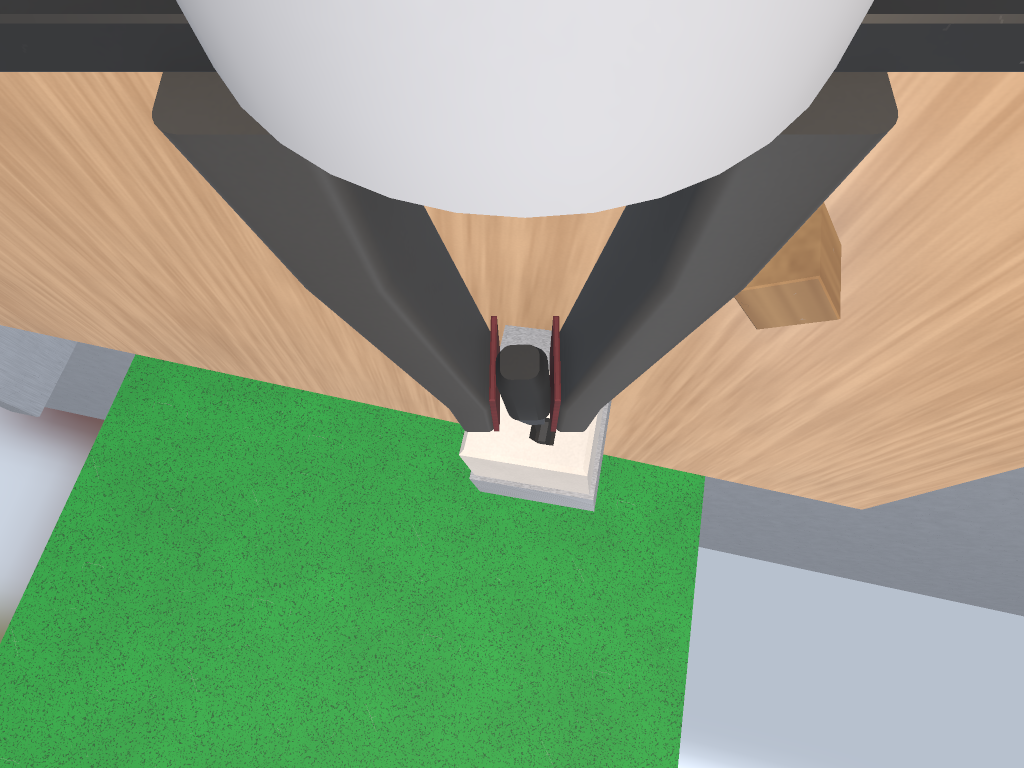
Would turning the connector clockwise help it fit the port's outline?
Yes.
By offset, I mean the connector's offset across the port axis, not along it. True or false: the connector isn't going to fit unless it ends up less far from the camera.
True
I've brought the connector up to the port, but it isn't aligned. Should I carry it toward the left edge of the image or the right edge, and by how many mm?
The right edge, 2 mm
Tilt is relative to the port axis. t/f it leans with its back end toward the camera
true
